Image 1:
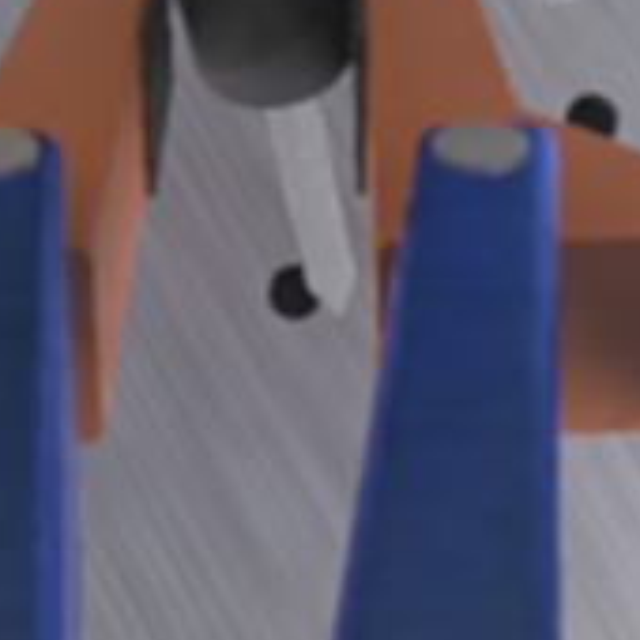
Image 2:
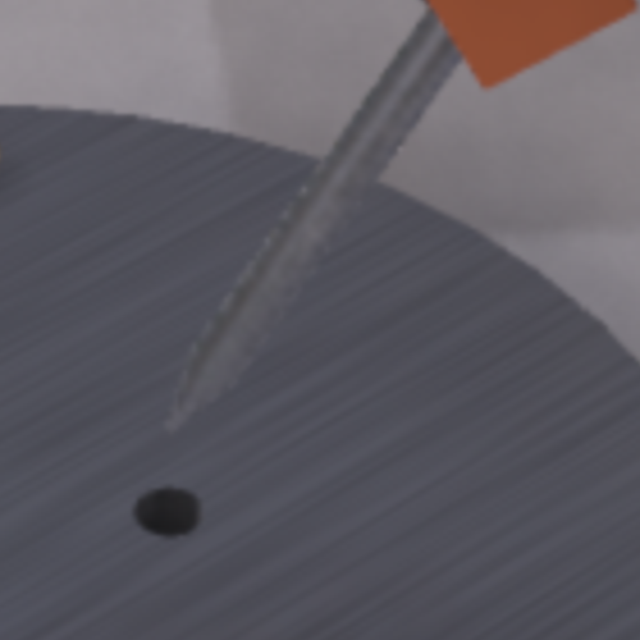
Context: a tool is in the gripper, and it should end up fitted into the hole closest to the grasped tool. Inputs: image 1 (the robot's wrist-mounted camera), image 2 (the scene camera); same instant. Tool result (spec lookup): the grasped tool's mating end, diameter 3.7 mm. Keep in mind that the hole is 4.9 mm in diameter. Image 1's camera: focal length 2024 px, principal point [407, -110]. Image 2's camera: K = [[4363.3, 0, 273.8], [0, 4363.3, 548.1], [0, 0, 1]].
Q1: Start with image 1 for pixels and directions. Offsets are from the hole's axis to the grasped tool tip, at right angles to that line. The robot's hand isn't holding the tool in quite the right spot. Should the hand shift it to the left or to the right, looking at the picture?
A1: It should shift it to the left.
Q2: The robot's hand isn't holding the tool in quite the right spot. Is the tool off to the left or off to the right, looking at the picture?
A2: It's off to the right.
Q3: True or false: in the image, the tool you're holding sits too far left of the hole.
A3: False
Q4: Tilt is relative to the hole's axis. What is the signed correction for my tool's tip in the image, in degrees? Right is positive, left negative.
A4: -7°
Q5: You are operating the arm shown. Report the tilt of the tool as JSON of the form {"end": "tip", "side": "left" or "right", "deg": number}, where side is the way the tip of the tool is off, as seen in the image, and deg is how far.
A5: {"end": "tip", "side": "right", "deg": 7}
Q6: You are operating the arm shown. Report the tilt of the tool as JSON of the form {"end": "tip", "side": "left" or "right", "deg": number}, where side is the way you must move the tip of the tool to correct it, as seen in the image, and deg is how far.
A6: {"end": "tip", "side": "left", "deg": 7}
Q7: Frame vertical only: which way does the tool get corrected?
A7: Toward the top
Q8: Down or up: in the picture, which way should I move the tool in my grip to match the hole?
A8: up
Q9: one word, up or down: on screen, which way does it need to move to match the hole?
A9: up
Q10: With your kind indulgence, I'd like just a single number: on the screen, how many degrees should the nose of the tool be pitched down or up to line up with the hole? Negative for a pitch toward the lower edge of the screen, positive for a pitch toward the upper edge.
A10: +33°
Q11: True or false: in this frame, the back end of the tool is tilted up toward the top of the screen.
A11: True
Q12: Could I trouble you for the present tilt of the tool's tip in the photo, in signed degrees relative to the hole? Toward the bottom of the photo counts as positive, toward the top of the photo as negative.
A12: +33°
